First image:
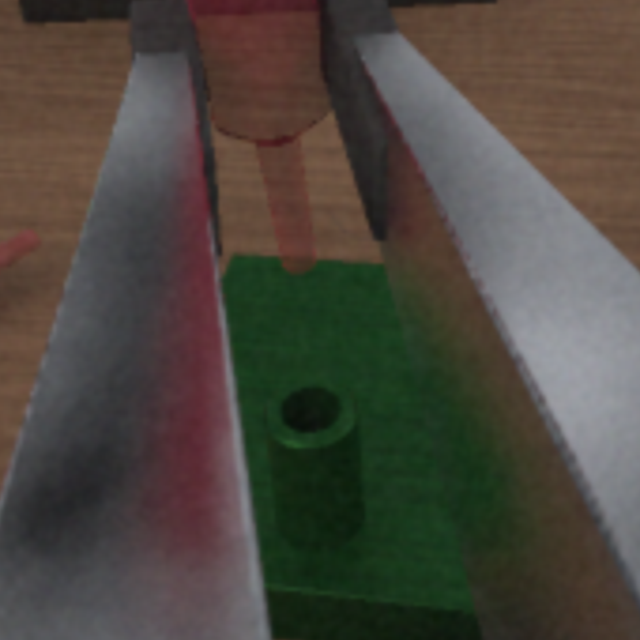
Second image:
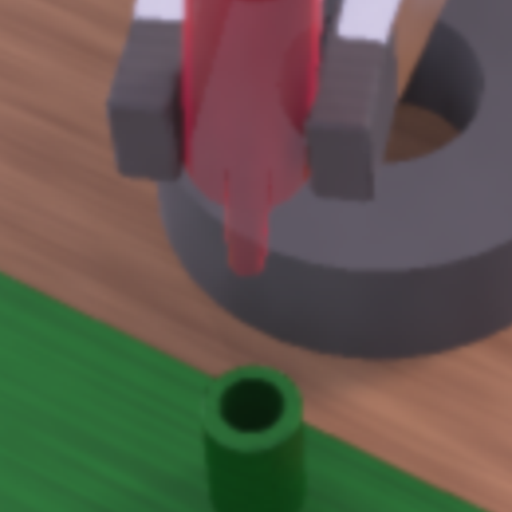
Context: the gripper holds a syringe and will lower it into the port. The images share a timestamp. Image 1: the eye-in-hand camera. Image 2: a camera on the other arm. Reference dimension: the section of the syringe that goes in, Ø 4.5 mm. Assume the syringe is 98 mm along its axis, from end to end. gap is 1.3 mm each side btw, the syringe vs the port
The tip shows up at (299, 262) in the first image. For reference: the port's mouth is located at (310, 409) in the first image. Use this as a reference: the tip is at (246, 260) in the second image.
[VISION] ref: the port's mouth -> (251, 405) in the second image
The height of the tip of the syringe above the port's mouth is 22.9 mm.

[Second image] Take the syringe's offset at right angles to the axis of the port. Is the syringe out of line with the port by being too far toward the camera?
No

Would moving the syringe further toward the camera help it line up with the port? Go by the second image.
Yes

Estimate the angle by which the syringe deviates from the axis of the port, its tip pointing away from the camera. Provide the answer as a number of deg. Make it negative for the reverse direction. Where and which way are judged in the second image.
4.6

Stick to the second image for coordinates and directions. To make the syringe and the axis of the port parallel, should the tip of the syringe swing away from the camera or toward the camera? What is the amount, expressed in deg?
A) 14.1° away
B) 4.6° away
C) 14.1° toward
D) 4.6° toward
D
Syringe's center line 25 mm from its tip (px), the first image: (261, 47)
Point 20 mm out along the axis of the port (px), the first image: (298, 271)
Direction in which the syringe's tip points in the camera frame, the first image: [0.12, 0.90, 0.41]
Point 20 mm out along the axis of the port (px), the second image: (243, 295)
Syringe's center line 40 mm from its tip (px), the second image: (252, 15)
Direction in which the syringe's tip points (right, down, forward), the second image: [-0.09, 0.54, 0.84]
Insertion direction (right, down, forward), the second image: [-0.03, 0.60, 0.80]
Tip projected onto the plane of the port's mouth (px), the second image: (255, 387)
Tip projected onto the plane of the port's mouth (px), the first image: (314, 423)

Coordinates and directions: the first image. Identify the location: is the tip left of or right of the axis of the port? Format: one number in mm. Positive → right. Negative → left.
0.3
